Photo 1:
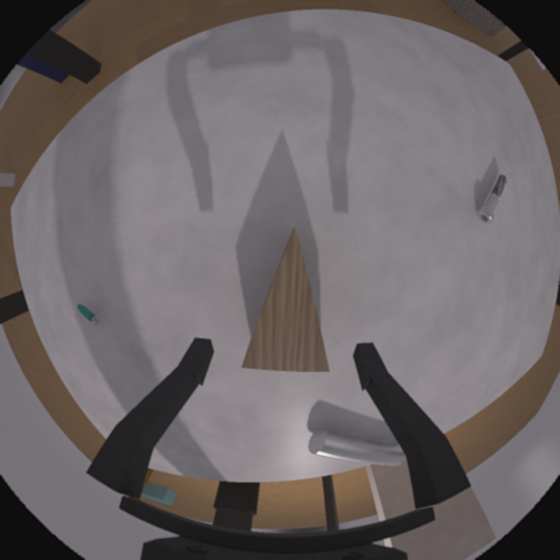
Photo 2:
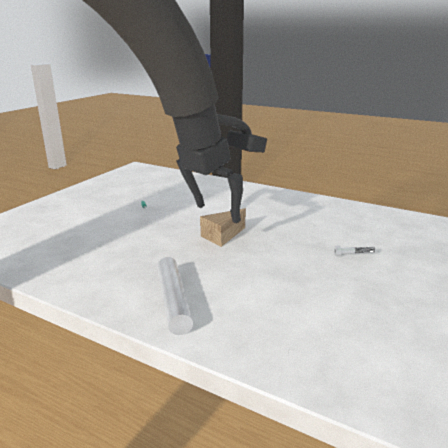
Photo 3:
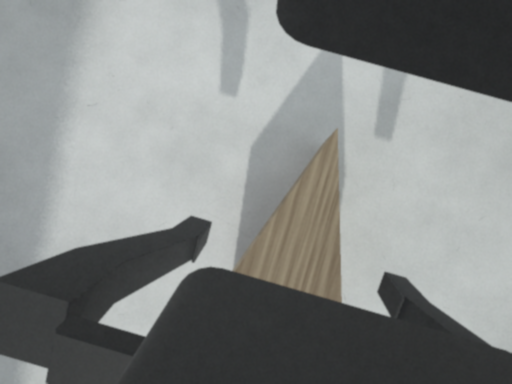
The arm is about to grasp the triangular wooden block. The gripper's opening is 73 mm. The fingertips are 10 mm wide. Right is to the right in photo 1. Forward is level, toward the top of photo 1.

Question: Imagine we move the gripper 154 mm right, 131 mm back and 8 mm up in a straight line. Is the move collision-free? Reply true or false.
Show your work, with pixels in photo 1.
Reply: Path of the gripper's tip: [283, 349] to [437, 447]
Height above the table: 43 mm to 51 mm
Nothing is in the way.
Answer: true
